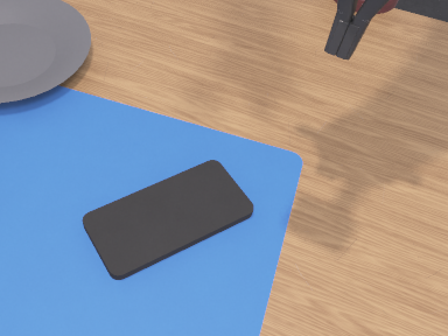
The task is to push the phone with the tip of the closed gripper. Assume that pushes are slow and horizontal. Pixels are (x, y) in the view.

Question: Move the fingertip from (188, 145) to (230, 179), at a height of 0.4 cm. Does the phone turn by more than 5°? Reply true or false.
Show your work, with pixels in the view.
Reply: In the view, it goes mostly right.
The center of mass is at (169, 215).
The push's line passes above the center of mass.
Pushing right, above the center of mass, turns it clockwise.
Answer: true
